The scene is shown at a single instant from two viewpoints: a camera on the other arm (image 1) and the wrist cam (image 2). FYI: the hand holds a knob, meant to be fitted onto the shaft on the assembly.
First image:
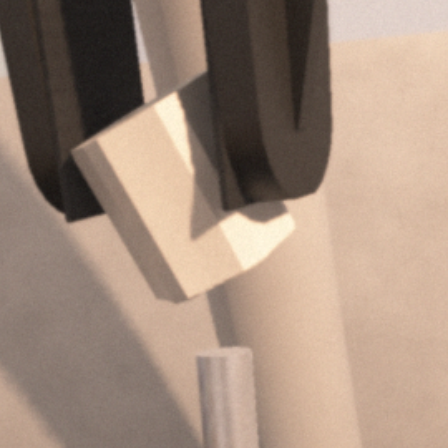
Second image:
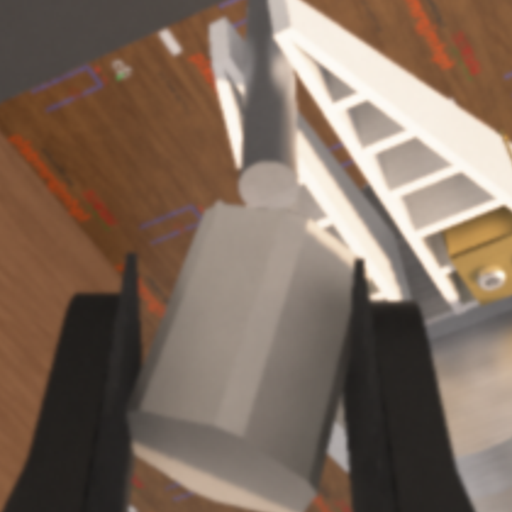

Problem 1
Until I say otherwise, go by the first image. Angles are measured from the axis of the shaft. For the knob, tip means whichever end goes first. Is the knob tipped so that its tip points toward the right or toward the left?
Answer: Its tip points toward the right.

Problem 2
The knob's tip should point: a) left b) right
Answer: a

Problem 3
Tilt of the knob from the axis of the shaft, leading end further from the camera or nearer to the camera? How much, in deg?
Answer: further, 9 deg

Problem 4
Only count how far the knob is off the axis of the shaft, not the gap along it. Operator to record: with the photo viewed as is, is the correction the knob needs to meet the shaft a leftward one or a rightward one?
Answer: Leftward

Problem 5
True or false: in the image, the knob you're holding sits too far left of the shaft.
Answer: False

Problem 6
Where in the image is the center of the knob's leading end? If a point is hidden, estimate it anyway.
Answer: (225, 263)

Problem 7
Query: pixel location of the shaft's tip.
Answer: (223, 351)

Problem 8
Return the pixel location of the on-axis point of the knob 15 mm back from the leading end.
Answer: (169, 163)

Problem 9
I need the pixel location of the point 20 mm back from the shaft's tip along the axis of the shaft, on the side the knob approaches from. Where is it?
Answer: (211, 202)

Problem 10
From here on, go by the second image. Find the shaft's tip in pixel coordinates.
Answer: (269, 186)

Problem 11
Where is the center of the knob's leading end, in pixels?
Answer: (281, 255)

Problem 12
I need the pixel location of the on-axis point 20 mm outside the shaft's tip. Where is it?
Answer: (269, 309)

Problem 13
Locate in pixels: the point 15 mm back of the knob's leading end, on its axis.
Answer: (239, 387)

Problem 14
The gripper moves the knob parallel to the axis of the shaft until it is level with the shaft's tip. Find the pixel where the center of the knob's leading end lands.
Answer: (280, 187)

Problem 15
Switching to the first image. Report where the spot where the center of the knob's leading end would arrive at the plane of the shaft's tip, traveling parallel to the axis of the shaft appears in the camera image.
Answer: (232, 352)

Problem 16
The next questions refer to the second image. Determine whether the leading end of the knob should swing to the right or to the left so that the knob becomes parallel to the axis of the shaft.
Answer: left

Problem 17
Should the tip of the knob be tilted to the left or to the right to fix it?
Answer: The tip should be tilted to the left.

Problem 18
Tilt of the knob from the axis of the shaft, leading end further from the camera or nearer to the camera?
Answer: nearer

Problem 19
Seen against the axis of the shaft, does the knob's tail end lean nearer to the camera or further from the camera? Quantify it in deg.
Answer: further, 20 deg
